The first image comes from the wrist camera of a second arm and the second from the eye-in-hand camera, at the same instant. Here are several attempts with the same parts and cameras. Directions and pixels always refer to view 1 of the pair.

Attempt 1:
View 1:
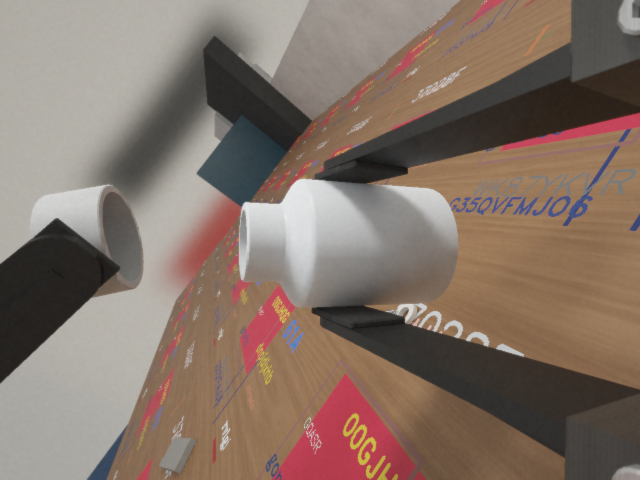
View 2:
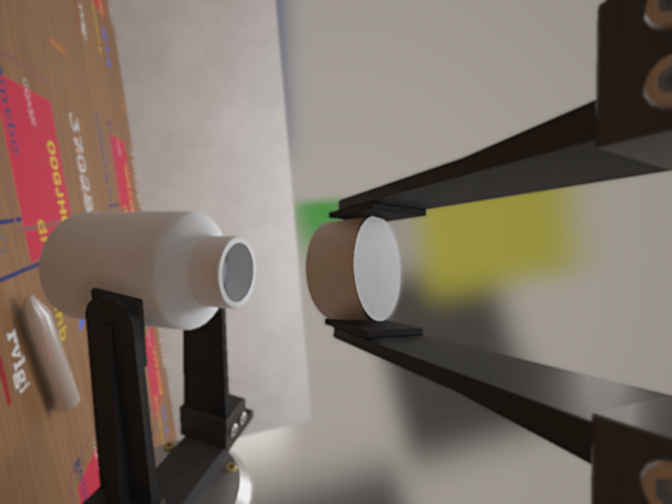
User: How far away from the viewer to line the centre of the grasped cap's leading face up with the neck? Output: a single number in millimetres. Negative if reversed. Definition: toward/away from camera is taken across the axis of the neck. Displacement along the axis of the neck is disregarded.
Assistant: -1.7

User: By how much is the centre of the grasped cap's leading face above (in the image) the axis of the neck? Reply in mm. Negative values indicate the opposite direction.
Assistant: +0.7

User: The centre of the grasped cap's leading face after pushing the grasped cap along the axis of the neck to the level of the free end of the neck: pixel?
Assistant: (242, 239)

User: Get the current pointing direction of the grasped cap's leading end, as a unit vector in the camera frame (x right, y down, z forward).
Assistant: [0.97, -0.20, 0.14]

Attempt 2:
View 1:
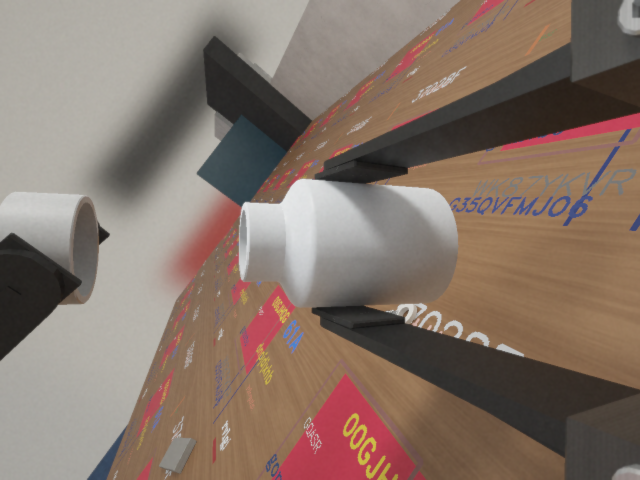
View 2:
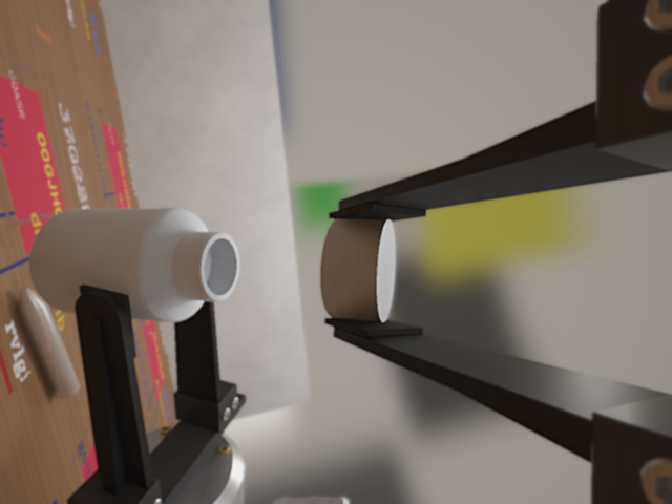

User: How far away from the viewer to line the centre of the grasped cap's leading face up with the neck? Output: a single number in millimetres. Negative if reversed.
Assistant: -2.4

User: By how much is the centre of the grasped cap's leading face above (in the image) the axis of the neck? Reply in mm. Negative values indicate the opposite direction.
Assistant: -2.8

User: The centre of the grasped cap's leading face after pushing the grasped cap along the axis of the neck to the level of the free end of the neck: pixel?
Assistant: (241, 251)

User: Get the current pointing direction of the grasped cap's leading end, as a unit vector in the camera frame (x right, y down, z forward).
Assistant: [0.95, 0.02, 0.33]

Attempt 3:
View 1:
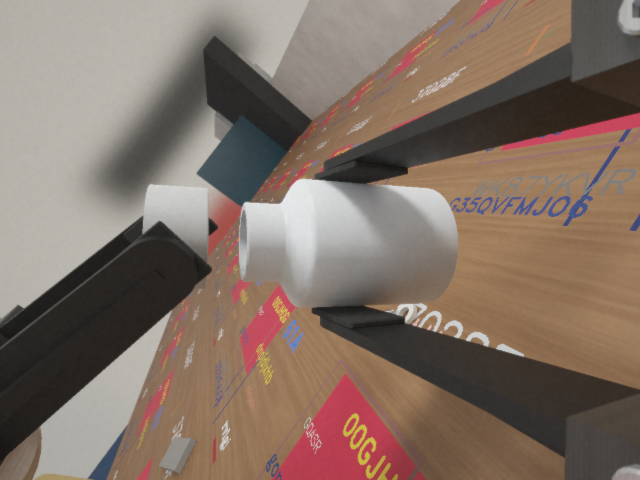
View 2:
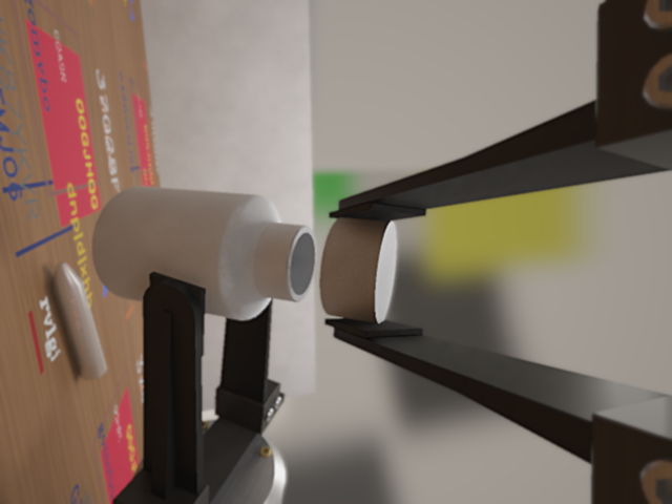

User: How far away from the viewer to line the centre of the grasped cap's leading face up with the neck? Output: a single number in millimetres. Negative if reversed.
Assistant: -0.3

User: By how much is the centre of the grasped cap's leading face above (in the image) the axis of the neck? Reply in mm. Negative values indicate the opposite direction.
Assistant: +0.7

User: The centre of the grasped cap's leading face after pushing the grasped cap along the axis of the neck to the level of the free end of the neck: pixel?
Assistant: (242, 239)

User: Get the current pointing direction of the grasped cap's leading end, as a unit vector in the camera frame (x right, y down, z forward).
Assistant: [0.95, 0.02, 0.31]

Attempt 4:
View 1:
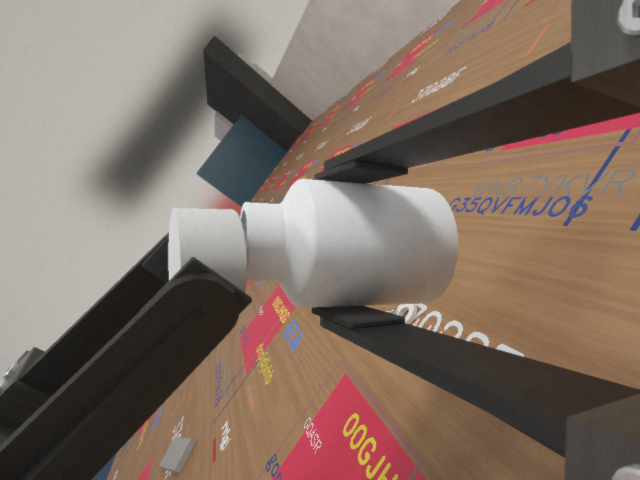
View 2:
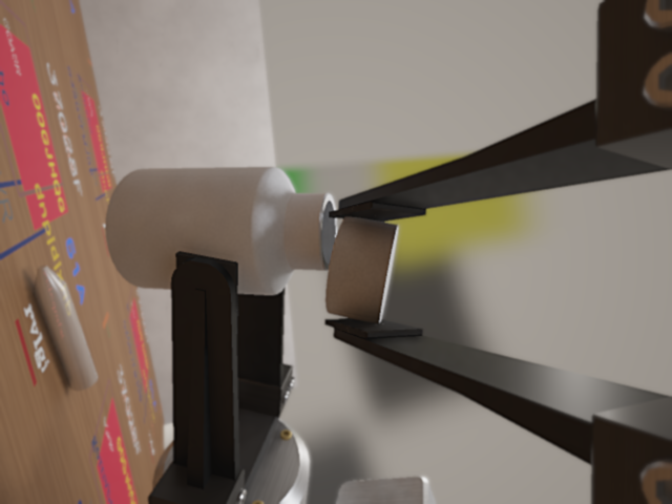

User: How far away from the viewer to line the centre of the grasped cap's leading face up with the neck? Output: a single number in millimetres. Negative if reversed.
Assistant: +7.8

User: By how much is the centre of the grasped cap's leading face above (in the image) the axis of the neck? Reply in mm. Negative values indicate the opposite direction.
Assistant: -5.9

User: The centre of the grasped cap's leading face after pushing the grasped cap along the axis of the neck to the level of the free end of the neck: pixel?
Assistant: (245, 263)

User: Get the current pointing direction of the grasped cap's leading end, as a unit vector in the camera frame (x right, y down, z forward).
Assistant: [0.89, -0.01, 0.45]

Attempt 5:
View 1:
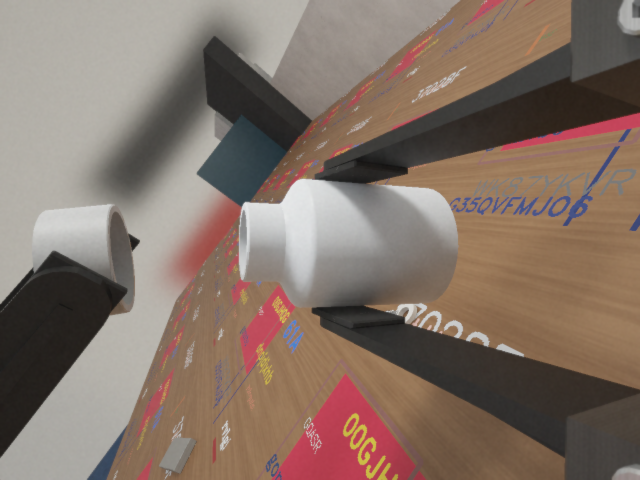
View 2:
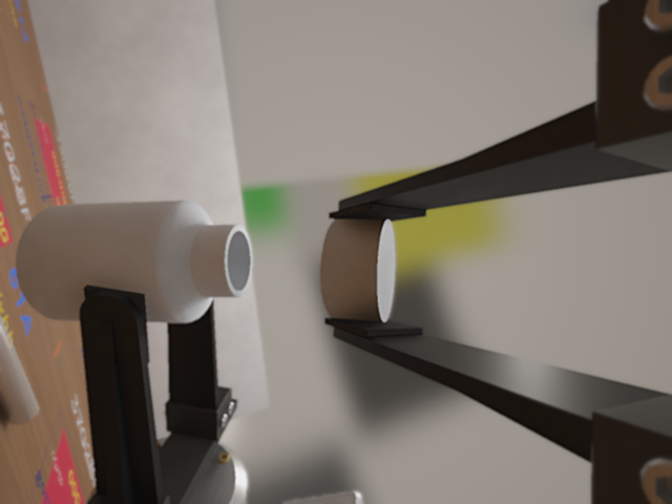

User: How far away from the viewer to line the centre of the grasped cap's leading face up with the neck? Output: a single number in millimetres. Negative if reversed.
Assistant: +0.7

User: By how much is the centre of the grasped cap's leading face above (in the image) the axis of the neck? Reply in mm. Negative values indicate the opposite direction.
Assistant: -4.9

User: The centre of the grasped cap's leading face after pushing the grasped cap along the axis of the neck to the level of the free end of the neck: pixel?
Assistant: (242, 259)

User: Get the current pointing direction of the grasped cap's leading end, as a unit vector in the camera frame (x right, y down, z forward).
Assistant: [0.95, -0.13, 0.29]
